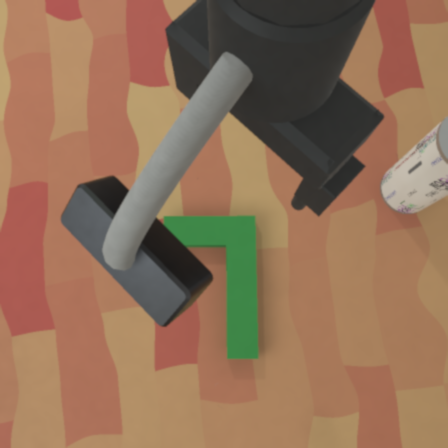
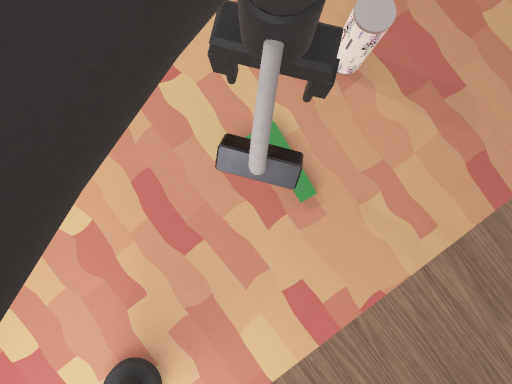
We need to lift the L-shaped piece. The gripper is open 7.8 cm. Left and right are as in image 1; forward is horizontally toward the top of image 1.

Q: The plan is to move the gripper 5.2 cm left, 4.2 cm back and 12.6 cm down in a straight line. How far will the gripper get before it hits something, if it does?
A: All the way
